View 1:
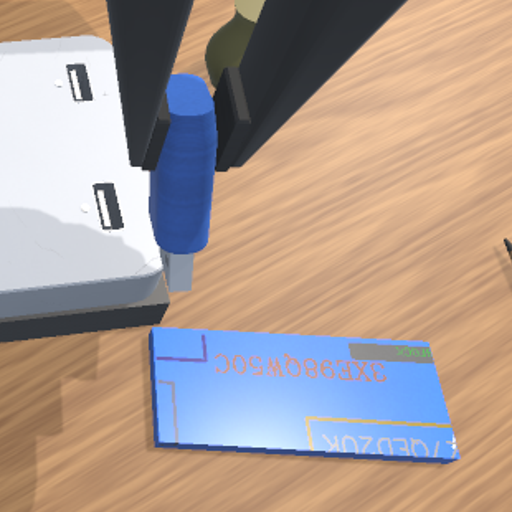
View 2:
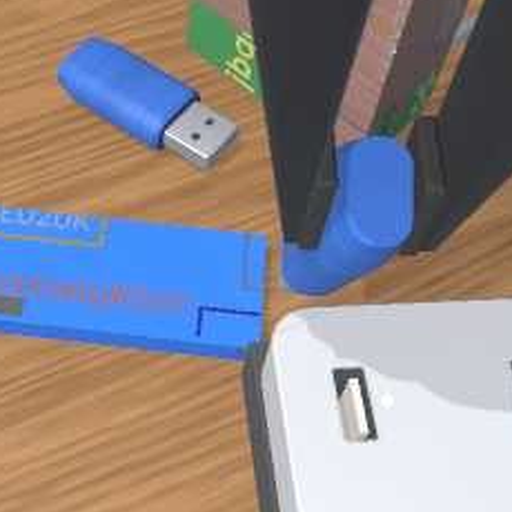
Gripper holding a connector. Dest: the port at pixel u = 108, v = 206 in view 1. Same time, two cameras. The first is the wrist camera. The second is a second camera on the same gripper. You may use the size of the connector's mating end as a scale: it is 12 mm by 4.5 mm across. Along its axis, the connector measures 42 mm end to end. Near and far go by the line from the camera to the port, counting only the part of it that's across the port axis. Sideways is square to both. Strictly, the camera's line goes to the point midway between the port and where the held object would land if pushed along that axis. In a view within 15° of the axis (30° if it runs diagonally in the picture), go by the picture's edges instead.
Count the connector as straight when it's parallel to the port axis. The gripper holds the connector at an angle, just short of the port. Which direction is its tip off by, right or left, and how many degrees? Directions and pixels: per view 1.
Right, 13.2 degrees
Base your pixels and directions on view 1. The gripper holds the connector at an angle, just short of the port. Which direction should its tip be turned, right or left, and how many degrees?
Left, 13.2 degrees
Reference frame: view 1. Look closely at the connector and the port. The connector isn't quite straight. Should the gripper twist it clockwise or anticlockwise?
anticlockwise
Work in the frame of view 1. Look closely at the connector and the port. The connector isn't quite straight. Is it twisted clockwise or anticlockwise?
clockwise
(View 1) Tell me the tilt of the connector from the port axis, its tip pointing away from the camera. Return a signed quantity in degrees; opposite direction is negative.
-17.4
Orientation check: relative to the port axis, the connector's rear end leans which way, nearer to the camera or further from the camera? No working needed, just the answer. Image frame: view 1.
Further
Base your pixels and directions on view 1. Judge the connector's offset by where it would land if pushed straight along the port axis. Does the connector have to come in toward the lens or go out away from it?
out
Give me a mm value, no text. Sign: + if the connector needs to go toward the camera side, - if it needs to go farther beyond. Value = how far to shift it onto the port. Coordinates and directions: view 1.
-15.3
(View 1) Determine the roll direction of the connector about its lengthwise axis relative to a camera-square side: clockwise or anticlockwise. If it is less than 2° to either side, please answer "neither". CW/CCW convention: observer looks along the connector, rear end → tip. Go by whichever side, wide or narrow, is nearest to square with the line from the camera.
Anticlockwise
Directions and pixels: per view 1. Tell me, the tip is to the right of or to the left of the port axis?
Right
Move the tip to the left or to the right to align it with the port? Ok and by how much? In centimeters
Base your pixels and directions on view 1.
Left, 1.80 cm
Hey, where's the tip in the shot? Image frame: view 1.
(174, 271)
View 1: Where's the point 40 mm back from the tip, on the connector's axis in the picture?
(184, 103)
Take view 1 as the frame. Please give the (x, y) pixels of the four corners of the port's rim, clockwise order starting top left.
(92, 184), (113, 181), (124, 228), (102, 231)
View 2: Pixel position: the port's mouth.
(354, 403)
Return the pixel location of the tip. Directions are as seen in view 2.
(293, 257)
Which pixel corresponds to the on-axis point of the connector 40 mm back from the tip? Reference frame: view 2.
(375, 194)
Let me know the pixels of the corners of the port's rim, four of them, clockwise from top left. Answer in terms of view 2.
(332, 369), (362, 367), (377, 439), (345, 441)
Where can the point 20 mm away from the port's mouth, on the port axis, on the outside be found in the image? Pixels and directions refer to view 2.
(383, 346)
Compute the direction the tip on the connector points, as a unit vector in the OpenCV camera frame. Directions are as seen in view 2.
[-0.09, 0.21, 0.97]
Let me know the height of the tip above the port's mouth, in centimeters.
0.97 cm
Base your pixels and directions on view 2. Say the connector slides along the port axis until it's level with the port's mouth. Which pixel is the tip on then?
(284, 287)
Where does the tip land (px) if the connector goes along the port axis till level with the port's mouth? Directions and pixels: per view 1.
(165, 290)
